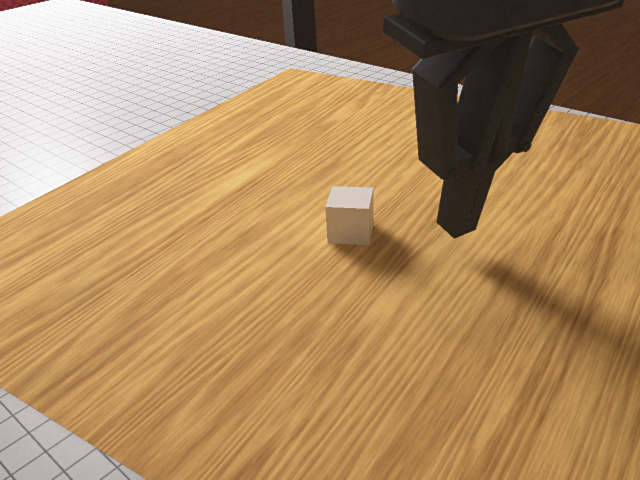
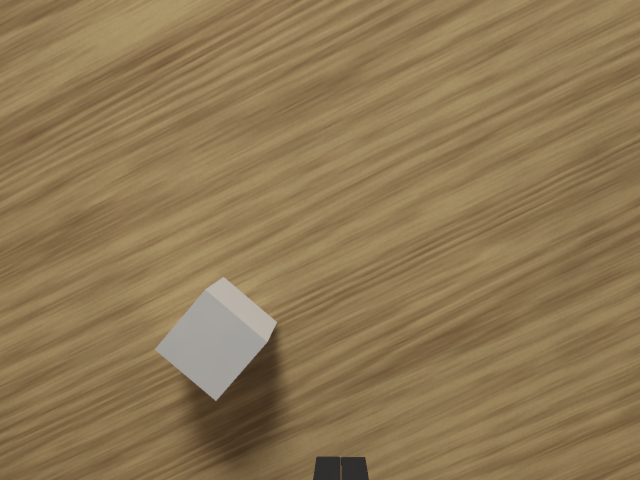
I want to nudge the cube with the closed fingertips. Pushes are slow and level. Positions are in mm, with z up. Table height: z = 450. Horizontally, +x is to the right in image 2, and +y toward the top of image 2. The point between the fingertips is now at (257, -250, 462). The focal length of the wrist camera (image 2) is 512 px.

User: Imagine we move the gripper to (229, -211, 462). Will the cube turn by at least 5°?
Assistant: Yes.

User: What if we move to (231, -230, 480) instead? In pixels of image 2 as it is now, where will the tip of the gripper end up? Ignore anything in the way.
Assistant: (236, 432)

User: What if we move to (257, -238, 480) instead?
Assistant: (341, 469)
